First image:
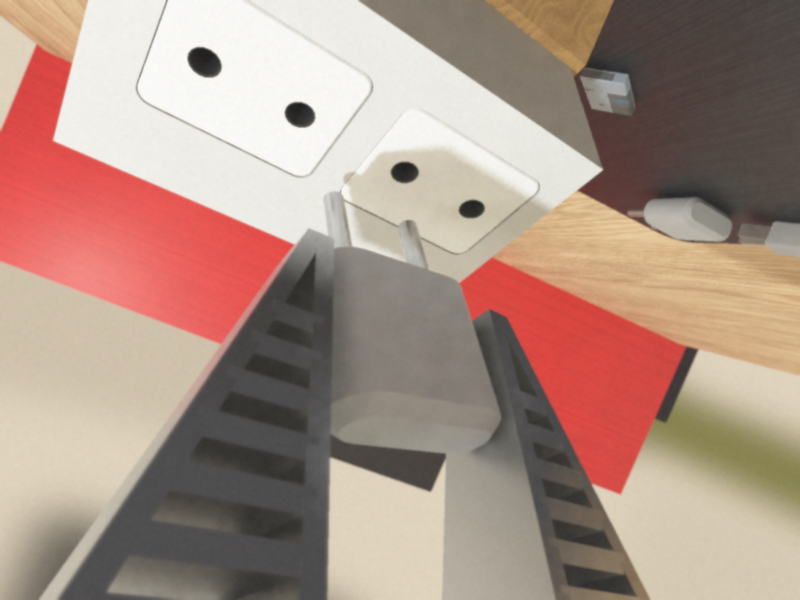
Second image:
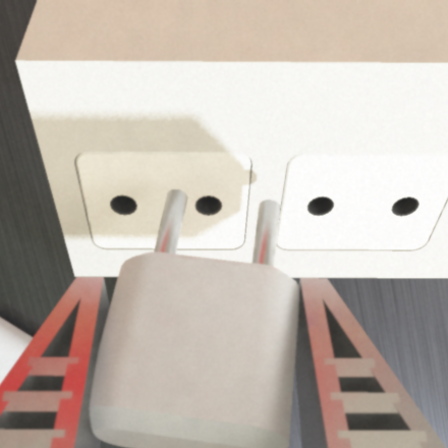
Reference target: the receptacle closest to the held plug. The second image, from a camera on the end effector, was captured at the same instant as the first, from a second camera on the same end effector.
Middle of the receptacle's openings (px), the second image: (166, 205)
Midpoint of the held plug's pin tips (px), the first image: (371, 211)
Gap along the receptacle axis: 6.8 mm
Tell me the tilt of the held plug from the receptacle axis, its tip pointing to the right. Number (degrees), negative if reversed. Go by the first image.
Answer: -10
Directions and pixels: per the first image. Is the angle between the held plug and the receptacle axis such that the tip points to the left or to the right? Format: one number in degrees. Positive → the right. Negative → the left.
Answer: -10
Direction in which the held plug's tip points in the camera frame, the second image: [0.15, -0.85, 0.50]
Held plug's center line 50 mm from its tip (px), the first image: (416, 425)
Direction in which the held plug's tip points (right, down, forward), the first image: [-0.18, -0.79, 0.59]
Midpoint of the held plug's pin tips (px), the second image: (223, 199)
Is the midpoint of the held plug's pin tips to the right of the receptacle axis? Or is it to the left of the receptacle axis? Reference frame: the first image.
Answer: Left
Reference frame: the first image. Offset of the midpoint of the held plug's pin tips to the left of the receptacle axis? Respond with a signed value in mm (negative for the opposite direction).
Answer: 14.9
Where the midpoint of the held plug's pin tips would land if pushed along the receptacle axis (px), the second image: (222, 177)
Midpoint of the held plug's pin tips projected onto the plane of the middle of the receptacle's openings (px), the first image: (372, 190)
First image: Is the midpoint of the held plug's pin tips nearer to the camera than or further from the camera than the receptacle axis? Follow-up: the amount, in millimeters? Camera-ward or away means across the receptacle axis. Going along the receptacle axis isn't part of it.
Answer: Nearer, 0.6 mm
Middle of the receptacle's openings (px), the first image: (439, 191)
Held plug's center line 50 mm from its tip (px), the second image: (183, 435)
